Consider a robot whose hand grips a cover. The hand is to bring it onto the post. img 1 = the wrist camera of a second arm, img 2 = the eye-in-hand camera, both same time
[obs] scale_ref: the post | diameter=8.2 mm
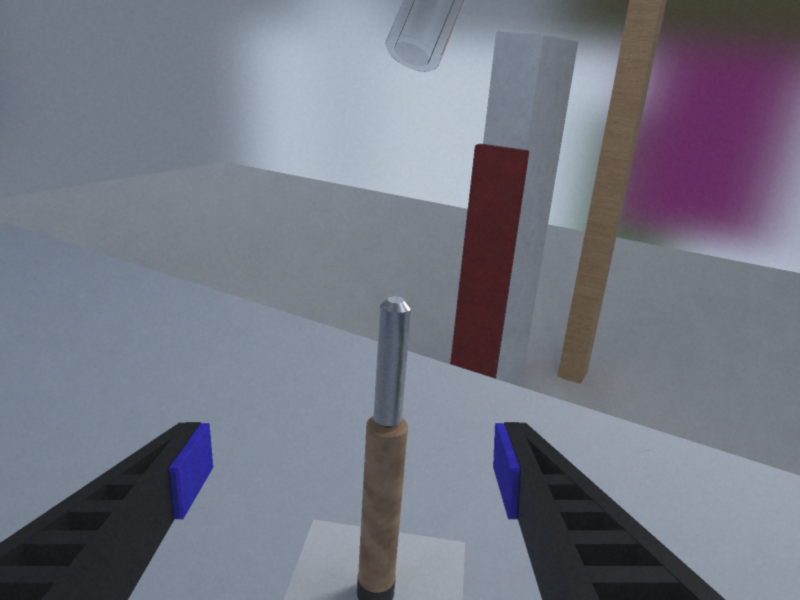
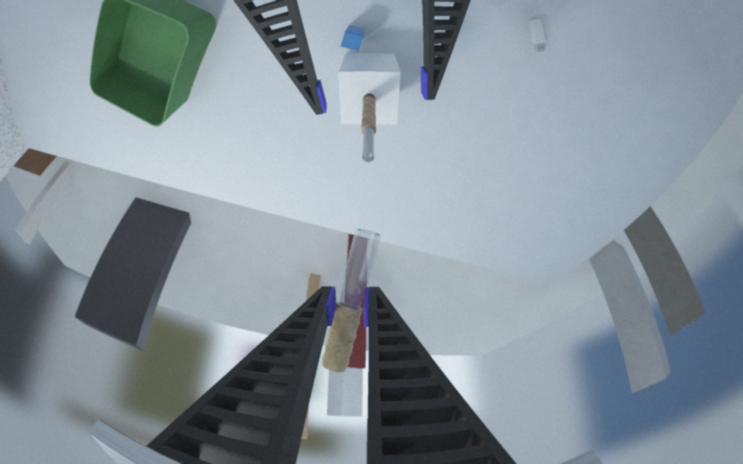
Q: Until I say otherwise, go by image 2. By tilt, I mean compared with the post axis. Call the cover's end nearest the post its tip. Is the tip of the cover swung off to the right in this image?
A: Yes.

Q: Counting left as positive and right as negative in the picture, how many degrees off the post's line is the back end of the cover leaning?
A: 14°

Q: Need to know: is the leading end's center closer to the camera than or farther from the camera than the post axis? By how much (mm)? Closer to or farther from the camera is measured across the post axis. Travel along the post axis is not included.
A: farther, 3.4 mm

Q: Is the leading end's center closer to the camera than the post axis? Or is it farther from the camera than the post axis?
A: farther

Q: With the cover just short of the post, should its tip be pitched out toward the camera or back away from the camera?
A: Back away from the camera

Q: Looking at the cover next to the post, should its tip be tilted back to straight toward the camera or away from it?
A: Its tip should be tilted back away from the camera.
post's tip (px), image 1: [396, 299]
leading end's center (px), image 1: [411, 54]
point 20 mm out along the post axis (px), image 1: [401, 225]
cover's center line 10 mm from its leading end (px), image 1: [427, 17]
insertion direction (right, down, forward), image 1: [-0.07, 0.92, 0.38]
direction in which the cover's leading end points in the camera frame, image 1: [-0.36, 0.92, -0.14]
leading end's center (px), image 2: [368, 232]
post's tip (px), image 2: [368, 159]
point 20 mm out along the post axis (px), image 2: [367, 178]
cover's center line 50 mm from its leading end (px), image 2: [344, 325]
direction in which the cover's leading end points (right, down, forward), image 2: [0.25, -0.96, 0.12]
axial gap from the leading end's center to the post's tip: 59.3 mm
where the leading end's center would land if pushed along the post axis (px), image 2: [369, 163]
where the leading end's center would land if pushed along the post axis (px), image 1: [395, 294]

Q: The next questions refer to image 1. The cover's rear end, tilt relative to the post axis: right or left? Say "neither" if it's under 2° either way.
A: right

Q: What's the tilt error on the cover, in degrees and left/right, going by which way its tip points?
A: 17° left

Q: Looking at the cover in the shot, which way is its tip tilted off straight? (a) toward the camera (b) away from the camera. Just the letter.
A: a

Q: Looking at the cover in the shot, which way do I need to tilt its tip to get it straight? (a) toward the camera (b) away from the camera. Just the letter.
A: b
